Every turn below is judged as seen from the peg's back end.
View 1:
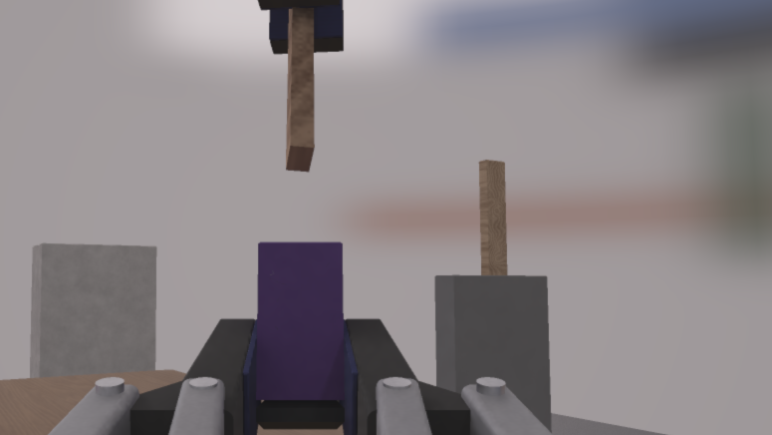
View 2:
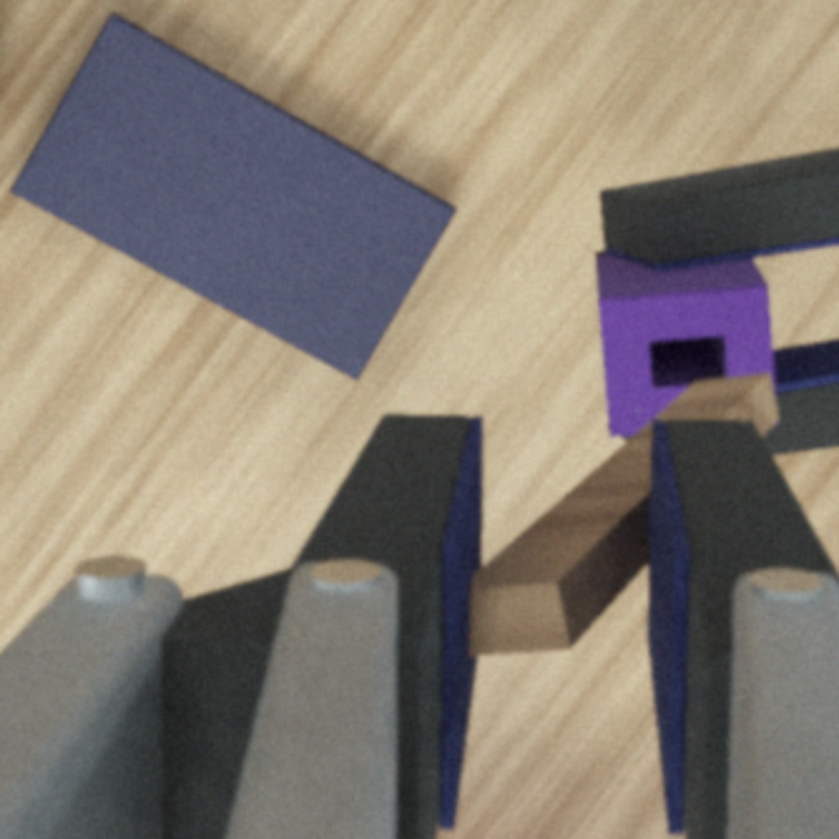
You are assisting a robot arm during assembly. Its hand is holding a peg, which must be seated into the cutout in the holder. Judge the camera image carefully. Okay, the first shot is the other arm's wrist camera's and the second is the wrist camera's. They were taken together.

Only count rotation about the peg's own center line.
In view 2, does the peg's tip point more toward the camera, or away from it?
away
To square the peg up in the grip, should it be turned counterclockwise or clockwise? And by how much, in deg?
clockwise, 13 deg
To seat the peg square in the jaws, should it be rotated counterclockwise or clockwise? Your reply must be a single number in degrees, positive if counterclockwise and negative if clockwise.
-13
